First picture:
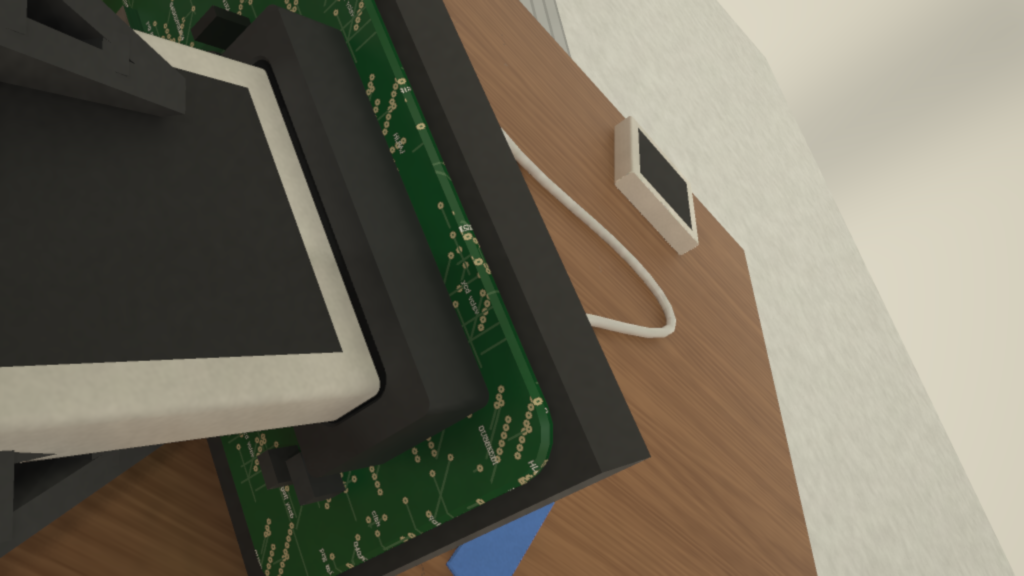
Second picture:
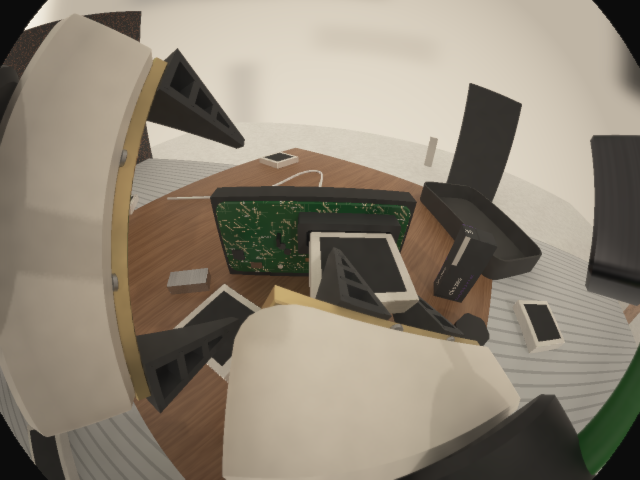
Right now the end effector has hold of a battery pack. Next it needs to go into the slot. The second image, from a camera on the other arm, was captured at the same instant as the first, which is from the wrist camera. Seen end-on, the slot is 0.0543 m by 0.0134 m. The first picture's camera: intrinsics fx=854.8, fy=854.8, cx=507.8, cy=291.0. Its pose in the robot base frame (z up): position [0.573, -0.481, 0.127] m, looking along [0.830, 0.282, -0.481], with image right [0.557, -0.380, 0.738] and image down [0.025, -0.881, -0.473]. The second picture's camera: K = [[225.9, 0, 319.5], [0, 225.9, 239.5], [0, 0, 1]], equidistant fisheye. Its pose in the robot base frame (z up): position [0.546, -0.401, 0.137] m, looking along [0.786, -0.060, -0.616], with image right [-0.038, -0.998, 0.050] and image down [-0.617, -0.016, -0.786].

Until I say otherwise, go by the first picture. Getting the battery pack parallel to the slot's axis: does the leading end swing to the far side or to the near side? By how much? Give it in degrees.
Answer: 0°
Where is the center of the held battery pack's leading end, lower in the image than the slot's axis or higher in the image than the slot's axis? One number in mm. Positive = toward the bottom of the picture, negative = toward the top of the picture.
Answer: 0
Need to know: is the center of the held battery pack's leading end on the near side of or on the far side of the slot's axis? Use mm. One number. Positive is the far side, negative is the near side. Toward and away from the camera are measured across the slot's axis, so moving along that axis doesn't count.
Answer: -1
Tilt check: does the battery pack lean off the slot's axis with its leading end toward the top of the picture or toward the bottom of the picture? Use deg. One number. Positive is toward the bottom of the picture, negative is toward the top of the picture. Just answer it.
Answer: 0
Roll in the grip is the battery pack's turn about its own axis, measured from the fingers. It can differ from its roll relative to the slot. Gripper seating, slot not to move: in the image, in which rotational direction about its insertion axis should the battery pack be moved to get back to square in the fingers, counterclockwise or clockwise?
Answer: Clockwise
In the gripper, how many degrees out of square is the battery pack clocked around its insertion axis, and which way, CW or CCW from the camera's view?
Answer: 28° CCW
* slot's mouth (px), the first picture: (292, 233)
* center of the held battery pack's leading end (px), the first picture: (296, 237)
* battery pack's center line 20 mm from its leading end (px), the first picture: (169, 224)
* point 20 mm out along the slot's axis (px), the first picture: (166, 220)
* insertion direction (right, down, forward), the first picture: [0.56, 0.03, 0.83]
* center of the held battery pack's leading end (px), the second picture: (351, 239)
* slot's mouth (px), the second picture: (349, 240)
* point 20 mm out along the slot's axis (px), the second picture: (354, 262)
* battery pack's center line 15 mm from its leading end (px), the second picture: (355, 255)
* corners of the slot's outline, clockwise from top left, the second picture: (306, 230), (392, 232), (387, 248), (306, 247)
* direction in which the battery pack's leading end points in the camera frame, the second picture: [-0.03, -0.62, 0.79]
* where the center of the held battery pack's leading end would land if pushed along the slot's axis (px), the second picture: (351, 239)
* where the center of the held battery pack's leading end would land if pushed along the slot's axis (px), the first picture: (297, 237)
